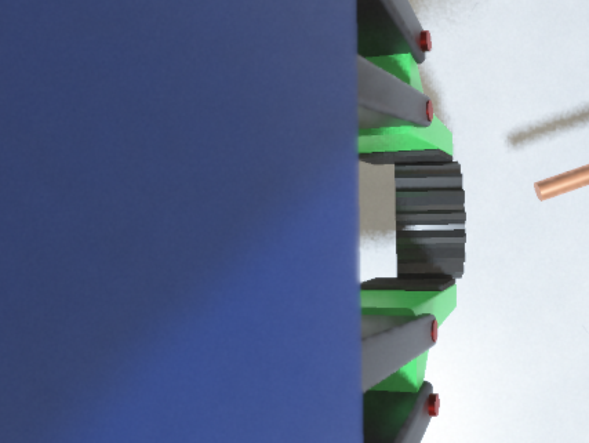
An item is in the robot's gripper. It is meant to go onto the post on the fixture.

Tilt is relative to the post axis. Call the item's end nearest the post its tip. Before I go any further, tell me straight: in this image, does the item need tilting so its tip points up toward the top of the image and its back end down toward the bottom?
Yes

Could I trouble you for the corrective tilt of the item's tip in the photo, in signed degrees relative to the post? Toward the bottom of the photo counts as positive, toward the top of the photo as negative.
-17.8°
